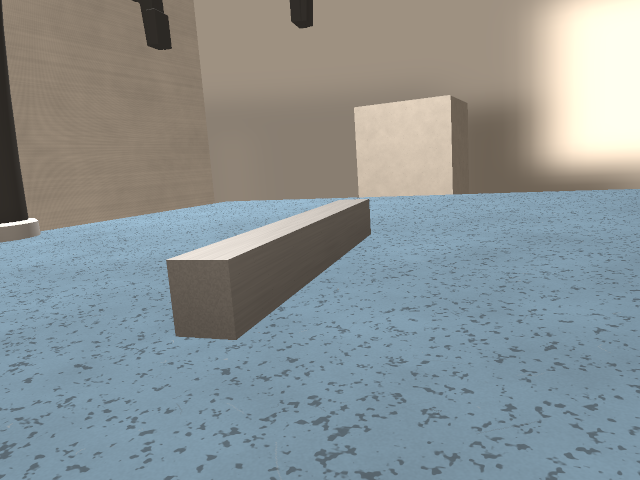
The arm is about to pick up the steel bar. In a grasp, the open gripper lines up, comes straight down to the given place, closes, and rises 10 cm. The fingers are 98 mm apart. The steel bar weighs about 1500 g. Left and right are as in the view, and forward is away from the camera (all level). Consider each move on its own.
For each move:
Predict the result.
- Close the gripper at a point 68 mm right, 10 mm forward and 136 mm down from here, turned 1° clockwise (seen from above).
It swings in the fingers, since they grip too far from its center of mass.
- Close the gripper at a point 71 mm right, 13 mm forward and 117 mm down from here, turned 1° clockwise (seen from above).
The fingers miss it, and close on air.
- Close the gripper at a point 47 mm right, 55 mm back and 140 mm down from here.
It's held firmly, and lifts cleanly.
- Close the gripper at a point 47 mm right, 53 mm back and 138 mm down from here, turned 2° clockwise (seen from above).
It's held firmly, and lifts cleanly.
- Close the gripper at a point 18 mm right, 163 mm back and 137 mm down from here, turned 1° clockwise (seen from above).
It swings in the fingers, since they grip too far from its center of mass.
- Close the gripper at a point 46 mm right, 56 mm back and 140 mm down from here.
It's held firmly, and lifts cleanly.
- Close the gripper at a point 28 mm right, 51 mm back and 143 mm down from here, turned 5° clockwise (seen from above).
It's held firmly, and lifts cleanly.
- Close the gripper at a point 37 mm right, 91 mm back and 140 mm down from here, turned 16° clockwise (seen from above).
It swings in the fingers, since they grip too far from its center of mass.
